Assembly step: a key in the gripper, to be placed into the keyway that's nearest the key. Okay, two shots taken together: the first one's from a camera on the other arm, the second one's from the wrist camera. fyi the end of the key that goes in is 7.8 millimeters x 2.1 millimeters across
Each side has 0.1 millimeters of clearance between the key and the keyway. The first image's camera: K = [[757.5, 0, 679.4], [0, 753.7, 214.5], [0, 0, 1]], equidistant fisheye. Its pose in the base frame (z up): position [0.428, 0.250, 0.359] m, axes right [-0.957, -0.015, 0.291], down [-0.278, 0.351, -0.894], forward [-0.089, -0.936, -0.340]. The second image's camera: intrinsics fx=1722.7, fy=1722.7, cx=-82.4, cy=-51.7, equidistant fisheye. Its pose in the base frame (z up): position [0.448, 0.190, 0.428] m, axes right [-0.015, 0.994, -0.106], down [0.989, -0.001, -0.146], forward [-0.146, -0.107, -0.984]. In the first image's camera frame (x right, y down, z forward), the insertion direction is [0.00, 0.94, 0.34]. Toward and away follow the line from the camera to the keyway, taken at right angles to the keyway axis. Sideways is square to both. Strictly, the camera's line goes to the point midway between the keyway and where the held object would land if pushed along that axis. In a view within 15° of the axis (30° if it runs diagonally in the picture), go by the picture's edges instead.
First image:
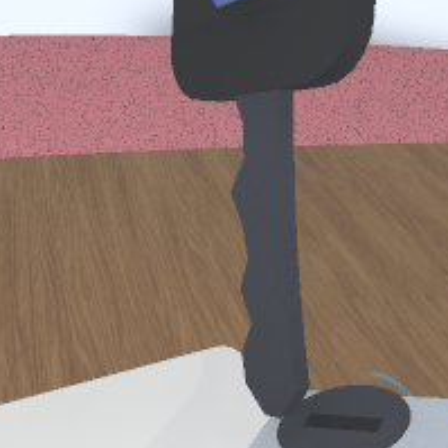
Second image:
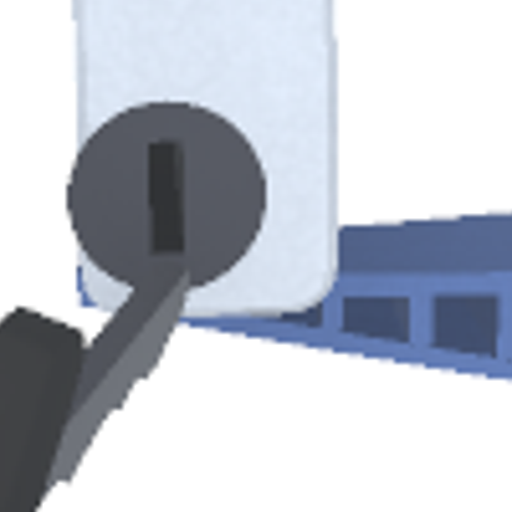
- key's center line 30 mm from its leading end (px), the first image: x=259, y=109
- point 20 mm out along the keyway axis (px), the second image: x=175, y=296
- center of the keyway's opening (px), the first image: x=343, y=422
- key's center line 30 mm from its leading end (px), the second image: x=21, y=488
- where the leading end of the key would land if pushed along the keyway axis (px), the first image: x=281, y=418
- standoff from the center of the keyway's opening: 0.6 mm
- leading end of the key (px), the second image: x=171, y=296
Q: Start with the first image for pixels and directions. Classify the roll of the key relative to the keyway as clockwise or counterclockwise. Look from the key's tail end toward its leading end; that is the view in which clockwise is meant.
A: clockwise
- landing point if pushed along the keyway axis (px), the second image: x=171, y=294
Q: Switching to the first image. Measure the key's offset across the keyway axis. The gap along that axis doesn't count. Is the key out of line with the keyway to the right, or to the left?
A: left
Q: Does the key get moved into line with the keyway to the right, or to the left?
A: right
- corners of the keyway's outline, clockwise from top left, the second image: x=148, y=142, x=182, y=141, x=184, y=253, x=150, y=254
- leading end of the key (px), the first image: x=279, y=414
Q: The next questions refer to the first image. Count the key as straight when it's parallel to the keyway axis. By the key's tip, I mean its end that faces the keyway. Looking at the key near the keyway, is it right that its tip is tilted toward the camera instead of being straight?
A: Yes
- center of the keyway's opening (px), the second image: x=166, y=198
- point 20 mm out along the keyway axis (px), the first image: x=302, y=231
